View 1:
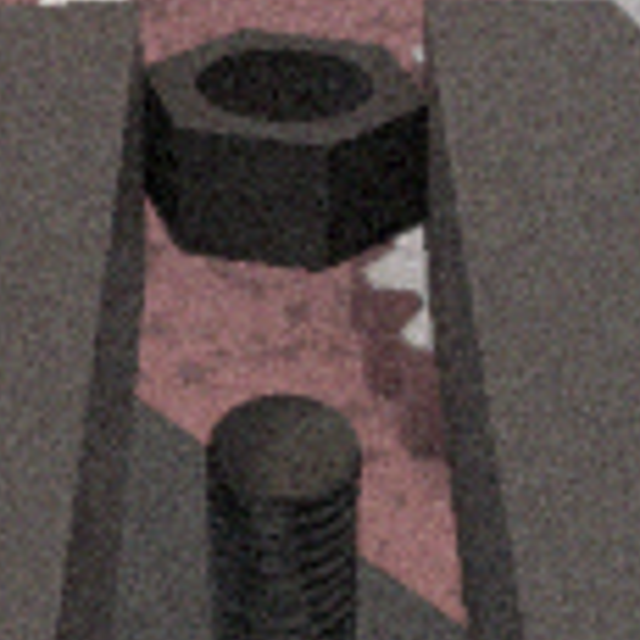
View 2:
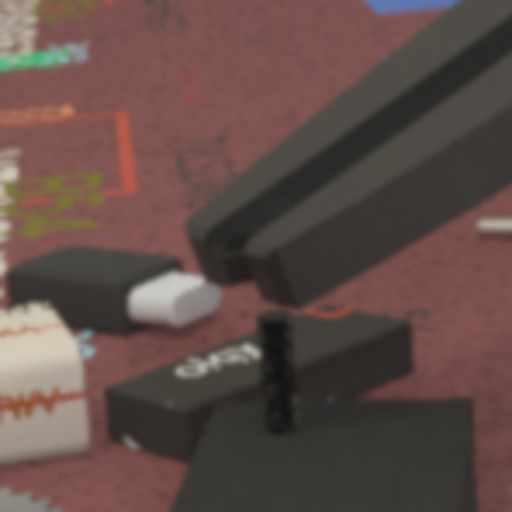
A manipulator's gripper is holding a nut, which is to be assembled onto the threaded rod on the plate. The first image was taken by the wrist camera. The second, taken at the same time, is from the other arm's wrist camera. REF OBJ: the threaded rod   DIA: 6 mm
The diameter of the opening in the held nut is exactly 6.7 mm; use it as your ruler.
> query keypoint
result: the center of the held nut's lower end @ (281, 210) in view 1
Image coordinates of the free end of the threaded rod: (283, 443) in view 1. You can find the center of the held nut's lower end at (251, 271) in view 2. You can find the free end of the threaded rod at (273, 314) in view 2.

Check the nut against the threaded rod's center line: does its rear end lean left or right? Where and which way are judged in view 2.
Left

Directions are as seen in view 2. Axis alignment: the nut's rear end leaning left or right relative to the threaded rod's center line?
Left

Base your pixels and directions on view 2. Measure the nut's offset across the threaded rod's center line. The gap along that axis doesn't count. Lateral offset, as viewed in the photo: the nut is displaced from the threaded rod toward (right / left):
Left

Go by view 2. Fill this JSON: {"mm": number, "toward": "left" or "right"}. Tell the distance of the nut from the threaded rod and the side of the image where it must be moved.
{"mm": 2.9, "toward": "right"}

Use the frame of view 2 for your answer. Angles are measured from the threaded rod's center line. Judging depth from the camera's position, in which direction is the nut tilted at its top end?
Toward the camera's position

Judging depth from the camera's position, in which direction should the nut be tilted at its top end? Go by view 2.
Away from the camera's position

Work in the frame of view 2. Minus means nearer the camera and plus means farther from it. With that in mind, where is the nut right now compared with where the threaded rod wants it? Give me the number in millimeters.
-2.2 mm

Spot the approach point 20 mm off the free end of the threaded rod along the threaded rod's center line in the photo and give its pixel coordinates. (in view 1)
(285, 9)

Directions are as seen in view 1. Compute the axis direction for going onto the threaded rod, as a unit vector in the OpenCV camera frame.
[0.00, 0.89, 0.46]

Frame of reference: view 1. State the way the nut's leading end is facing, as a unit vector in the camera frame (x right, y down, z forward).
[-0.02, 0.97, 0.23]

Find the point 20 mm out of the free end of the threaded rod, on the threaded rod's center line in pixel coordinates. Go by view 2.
(265, 193)

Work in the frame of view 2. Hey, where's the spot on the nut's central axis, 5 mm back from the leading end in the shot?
(243, 243)

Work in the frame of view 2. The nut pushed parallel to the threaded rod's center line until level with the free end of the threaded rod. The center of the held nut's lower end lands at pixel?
(255, 320)

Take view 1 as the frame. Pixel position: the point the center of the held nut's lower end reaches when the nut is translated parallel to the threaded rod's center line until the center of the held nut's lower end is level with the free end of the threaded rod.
(280, 375)

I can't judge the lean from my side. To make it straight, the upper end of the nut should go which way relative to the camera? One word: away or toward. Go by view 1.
toward

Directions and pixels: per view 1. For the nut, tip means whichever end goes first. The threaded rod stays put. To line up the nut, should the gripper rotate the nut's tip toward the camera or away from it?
Rotate the tip 14° away from the camera.
